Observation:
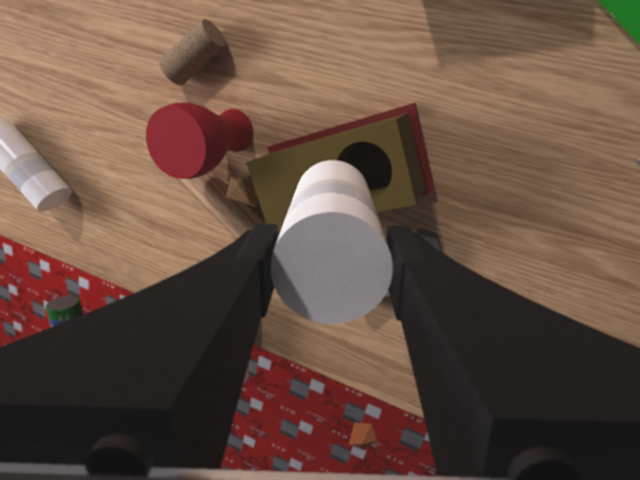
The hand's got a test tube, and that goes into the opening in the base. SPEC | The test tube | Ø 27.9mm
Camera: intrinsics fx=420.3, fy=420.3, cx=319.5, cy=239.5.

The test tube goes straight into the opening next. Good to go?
No. Tilt the test tube's rear end 18° left, pivoting on its tip. Then guide it straight in.
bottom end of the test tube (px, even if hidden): (332,196)
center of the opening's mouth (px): (362,171)
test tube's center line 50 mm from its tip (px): (331,239)
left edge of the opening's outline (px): (335,169)
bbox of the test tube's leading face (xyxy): [300, 163, 364, 226]
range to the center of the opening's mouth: 20.9 cm
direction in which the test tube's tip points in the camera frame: [0.03, -0.34, 0.94]
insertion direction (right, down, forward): [0.34, -0.34, 0.87]
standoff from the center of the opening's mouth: 48 mm
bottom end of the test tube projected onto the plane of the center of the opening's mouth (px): (363,171)
